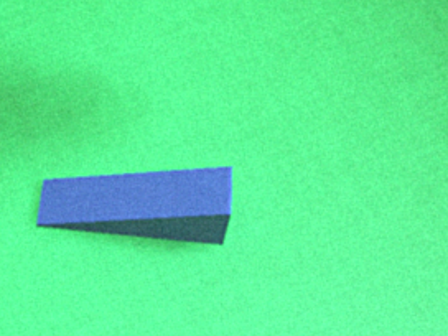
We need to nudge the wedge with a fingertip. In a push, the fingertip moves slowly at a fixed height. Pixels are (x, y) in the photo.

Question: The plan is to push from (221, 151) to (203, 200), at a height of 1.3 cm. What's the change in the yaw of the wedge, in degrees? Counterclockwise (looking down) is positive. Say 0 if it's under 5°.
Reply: -18

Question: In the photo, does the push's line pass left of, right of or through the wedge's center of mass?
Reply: Right of it

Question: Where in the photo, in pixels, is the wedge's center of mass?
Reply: (158, 204)
